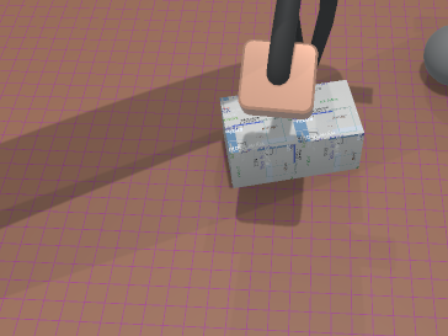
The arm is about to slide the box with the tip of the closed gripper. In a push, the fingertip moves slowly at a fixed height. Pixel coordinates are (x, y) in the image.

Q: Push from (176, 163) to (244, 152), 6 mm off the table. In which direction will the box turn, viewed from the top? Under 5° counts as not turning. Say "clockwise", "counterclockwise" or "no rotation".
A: no rotation

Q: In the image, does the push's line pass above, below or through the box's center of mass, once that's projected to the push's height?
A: Through it
